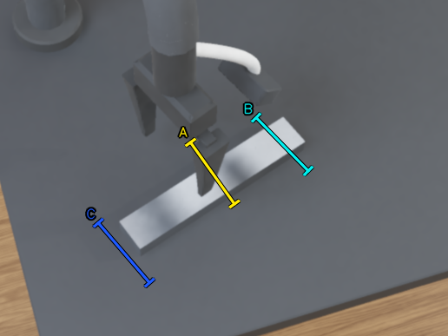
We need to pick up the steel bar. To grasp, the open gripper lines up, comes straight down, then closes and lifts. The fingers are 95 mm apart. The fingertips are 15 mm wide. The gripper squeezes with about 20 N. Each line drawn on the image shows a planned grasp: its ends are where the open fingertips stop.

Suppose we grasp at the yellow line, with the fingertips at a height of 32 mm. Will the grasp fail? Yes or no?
Yes
